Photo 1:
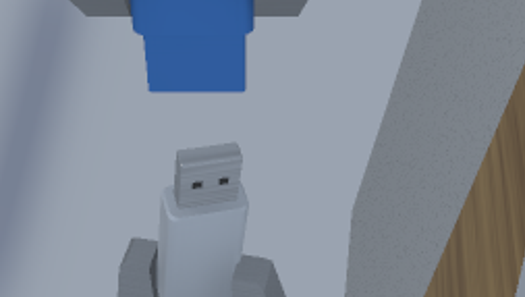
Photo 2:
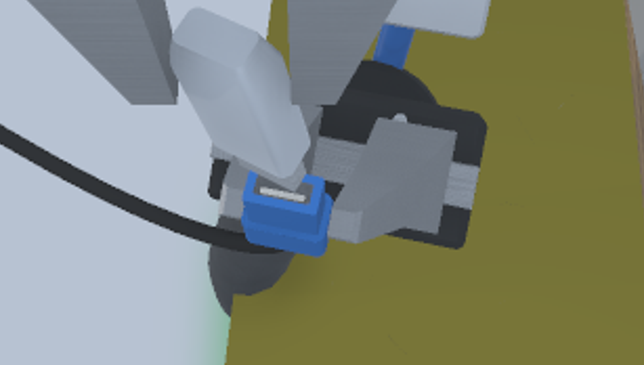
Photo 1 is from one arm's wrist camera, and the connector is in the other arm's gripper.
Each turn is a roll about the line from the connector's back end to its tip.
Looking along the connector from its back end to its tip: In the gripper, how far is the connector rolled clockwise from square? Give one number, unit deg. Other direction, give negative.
30

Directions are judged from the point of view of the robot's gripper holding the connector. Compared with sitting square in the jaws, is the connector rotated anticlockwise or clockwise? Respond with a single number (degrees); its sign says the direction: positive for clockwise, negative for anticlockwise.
30

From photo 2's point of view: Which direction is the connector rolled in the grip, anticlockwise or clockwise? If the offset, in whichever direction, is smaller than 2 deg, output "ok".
Clockwise
